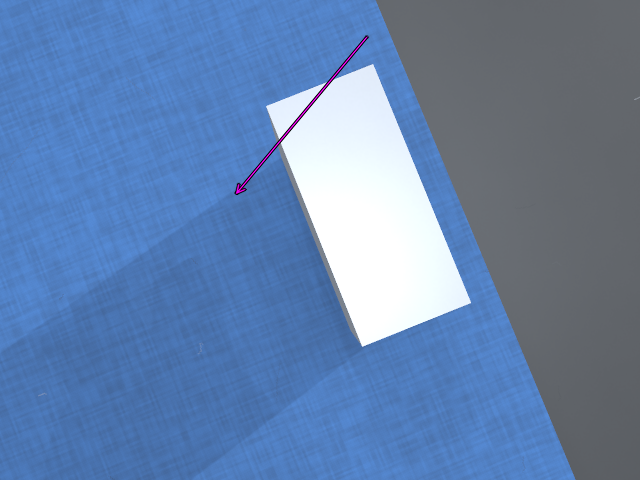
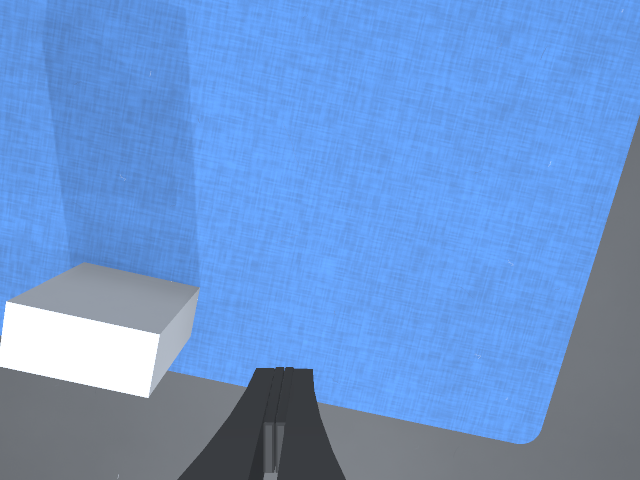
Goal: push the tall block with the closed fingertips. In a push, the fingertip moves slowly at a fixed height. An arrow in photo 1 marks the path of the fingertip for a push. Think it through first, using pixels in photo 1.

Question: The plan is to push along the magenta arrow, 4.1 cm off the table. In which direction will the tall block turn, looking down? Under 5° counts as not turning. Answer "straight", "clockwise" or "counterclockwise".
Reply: Center of mass: (360, 217)
Path: (366, 37) to (236, 192)
Looking along the push, its line passes 3.4 cm right of the center of mass.
Pushing on the right turns it counterclockwise.
Answer: counterclockwise
